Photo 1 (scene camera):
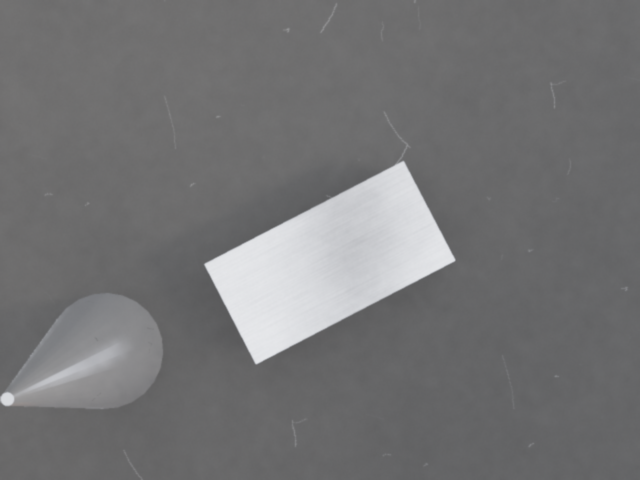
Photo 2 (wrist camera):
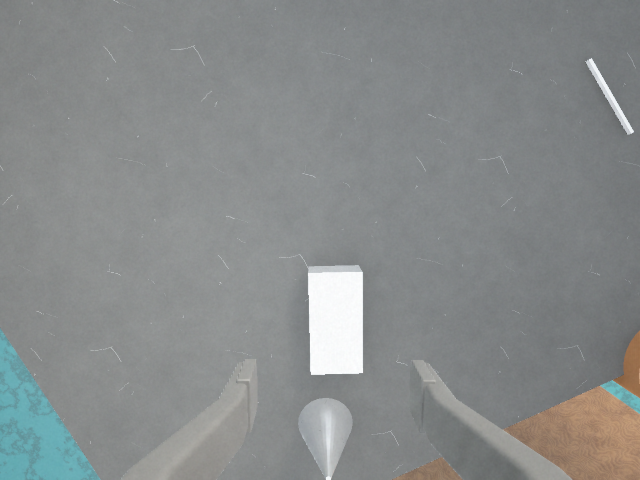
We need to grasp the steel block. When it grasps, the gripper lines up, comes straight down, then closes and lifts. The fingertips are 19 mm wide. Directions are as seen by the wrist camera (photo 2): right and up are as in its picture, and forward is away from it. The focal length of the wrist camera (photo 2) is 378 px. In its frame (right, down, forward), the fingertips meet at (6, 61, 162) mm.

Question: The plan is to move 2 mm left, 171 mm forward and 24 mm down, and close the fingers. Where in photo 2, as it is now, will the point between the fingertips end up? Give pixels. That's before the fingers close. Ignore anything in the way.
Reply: (324, 336)

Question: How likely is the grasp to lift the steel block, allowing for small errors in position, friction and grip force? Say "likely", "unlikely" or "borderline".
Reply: borderline

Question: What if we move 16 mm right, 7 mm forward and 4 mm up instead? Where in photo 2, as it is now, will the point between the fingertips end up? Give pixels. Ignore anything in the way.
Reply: (367, 369)

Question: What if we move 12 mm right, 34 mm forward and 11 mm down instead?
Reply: (353, 379)

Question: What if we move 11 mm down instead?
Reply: (333, 409)

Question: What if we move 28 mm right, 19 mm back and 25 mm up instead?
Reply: (410, 337)
